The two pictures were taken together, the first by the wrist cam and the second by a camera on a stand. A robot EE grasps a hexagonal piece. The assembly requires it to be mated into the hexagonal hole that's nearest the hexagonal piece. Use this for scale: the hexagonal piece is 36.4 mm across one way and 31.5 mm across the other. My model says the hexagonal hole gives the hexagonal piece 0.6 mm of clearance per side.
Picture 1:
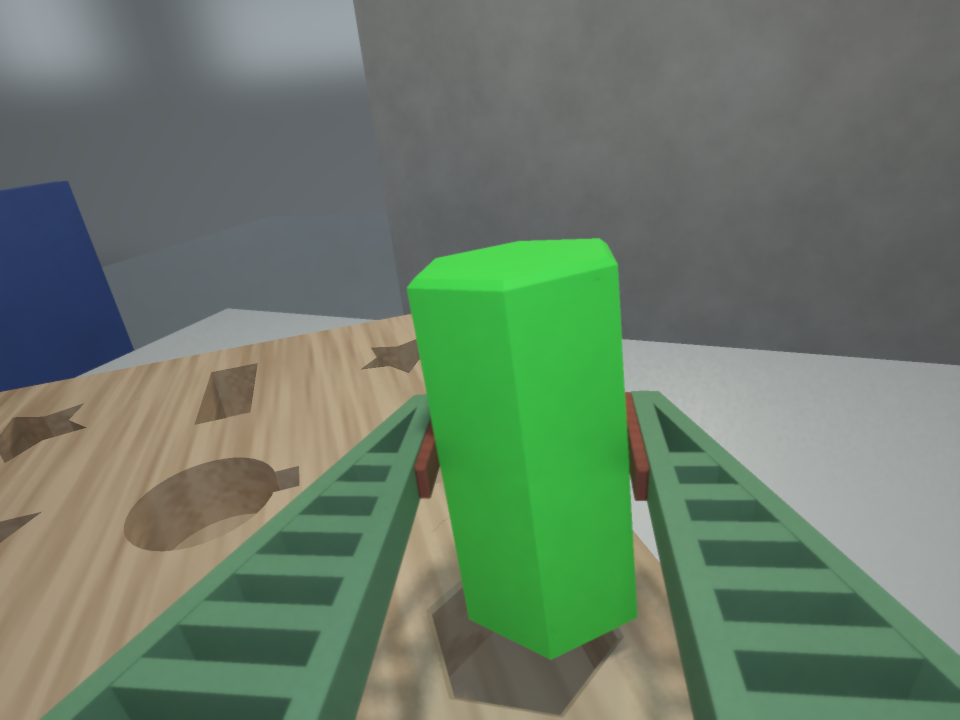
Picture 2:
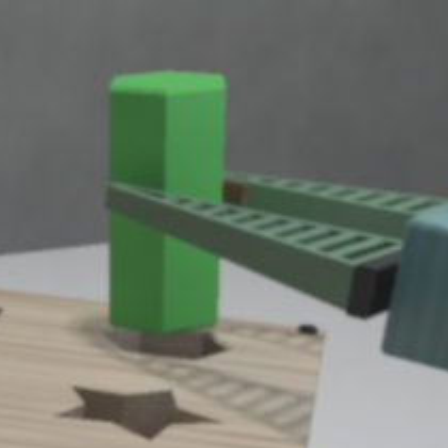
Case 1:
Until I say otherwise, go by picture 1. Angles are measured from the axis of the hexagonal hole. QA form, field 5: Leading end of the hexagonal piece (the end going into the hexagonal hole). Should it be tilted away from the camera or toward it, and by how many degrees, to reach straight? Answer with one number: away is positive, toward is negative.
5°

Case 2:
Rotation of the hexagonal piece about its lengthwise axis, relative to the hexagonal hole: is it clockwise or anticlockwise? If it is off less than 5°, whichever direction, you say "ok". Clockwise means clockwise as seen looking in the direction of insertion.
Clockwise

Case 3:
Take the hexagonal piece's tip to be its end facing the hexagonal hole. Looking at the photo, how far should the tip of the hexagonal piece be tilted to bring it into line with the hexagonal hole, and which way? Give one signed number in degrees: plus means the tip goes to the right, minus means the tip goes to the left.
-3°

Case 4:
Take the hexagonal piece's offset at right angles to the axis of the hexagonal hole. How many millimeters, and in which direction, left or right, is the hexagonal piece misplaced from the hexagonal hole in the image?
7 mm, right

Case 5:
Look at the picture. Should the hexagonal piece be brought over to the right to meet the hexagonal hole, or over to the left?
left

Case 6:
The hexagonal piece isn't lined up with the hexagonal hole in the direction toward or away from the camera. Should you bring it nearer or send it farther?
Nearer

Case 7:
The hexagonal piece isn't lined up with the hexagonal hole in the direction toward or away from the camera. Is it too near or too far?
Too far

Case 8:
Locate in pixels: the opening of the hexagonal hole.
[520, 623]

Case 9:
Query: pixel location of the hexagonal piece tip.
[552, 588]

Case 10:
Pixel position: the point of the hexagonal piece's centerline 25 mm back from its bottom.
[539, 482]

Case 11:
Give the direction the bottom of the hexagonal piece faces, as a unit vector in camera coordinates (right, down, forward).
[0.14, 0.93, 0.34]

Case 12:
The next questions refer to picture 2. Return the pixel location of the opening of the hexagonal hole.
[166, 340]

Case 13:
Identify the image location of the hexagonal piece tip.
[164, 318]

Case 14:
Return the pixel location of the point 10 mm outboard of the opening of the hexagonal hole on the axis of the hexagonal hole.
[170, 306]

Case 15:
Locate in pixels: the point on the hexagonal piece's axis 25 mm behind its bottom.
[165, 233]

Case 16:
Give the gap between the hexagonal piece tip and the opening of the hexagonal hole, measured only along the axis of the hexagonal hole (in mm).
4

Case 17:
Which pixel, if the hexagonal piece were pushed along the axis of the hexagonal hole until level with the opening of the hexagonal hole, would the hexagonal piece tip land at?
[162, 332]

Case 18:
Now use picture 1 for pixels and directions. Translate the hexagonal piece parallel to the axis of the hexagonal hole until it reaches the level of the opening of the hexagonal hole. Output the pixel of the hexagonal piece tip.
[552, 602]
